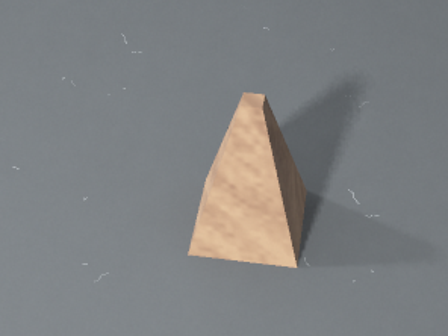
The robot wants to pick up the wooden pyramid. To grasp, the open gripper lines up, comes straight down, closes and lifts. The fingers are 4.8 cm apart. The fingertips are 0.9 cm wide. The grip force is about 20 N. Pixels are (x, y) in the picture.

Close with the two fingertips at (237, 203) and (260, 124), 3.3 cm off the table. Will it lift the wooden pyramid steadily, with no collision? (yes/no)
yes
